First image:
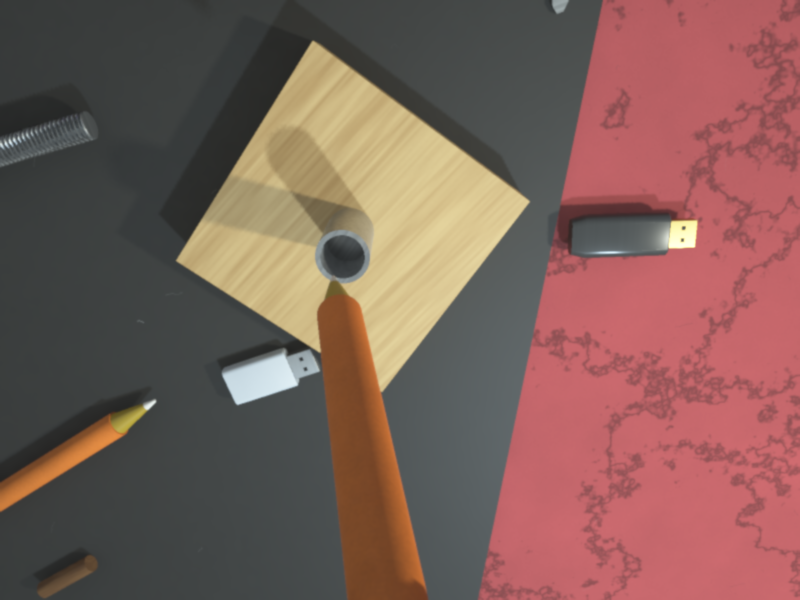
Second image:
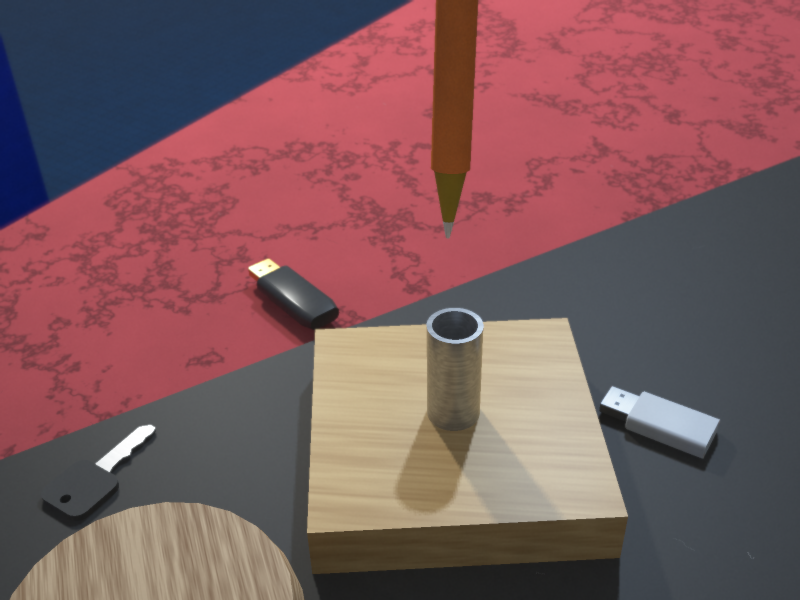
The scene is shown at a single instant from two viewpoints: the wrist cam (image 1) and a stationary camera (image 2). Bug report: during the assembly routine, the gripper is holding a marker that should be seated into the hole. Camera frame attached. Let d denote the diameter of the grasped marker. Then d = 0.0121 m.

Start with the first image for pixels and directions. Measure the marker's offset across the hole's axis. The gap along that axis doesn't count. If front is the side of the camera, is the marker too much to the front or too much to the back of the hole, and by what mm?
Too much to the front, 3.3 mm.
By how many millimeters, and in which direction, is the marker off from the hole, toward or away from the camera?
3.3 mm toward the camera
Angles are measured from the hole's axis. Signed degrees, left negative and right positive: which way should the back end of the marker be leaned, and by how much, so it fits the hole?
-12°
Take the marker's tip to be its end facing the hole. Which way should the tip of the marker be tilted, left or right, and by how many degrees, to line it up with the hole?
Right, 12 degrees
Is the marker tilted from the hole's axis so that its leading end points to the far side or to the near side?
Near side
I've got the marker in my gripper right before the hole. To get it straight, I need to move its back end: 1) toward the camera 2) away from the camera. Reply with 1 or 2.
1
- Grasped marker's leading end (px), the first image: (333, 277)
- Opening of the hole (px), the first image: (342, 257)
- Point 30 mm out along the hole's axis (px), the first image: (334, 281)
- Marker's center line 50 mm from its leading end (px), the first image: (349, 372)
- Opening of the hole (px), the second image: (454, 325)
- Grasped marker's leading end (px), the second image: (447, 237)
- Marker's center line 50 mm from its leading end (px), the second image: (454, 76)
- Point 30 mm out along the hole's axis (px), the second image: (456, 252)
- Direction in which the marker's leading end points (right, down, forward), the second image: [-0.02, 0.91, 0.41]
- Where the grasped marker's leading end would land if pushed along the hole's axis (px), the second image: (446, 328)
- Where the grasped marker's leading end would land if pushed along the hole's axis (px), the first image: (342, 247)
